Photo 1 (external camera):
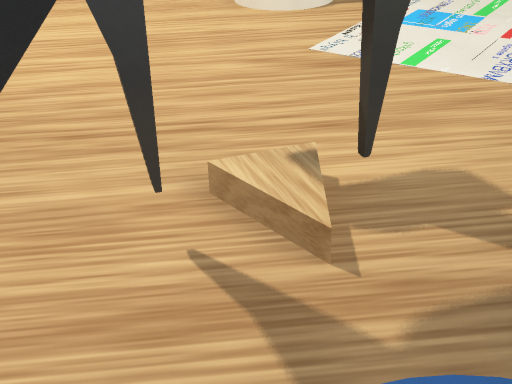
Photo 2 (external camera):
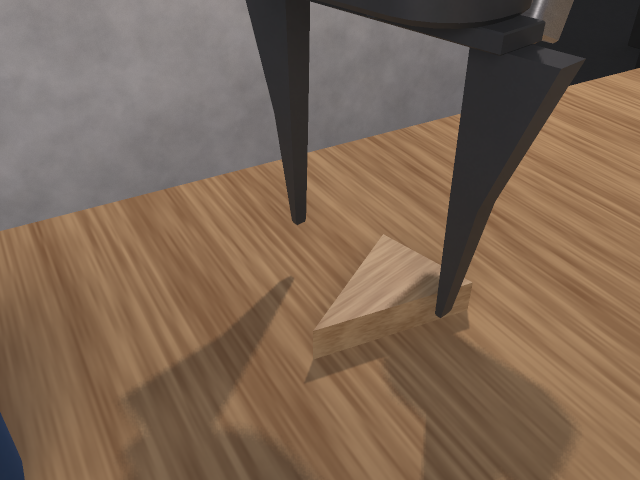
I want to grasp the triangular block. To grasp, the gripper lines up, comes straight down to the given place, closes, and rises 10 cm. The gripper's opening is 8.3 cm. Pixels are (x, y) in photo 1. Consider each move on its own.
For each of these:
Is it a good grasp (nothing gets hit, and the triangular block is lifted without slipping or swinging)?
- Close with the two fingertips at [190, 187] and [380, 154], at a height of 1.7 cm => No
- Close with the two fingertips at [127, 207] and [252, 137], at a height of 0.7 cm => No
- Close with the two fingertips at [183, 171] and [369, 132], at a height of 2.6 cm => No
